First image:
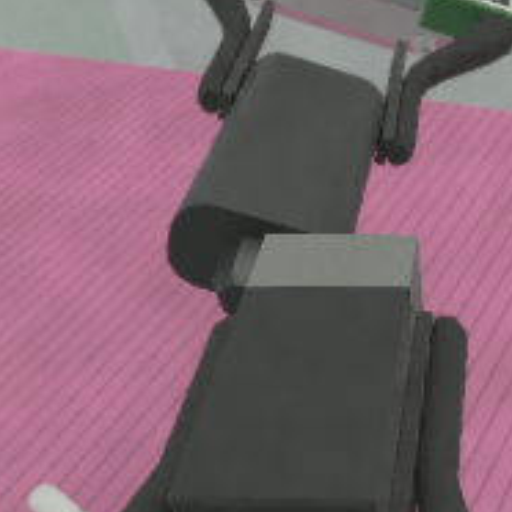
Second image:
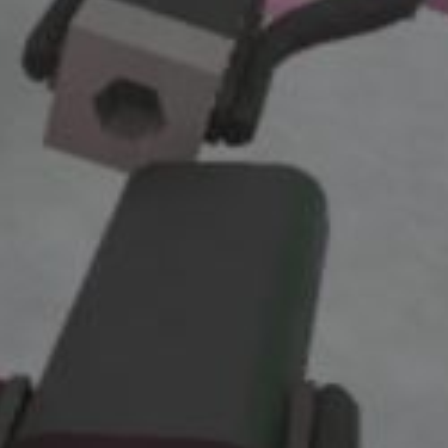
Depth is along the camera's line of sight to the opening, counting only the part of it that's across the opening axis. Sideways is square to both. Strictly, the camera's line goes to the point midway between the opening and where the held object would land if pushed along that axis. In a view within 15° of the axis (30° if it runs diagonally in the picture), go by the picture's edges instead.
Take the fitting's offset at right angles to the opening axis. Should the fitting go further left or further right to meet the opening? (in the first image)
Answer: right
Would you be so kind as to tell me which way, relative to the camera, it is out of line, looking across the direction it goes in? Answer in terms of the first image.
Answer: Away from the camera
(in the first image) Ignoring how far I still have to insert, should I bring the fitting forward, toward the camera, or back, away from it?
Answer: I should bring it forward.
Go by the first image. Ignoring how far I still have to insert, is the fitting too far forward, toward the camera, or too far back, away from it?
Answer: It's too far back.
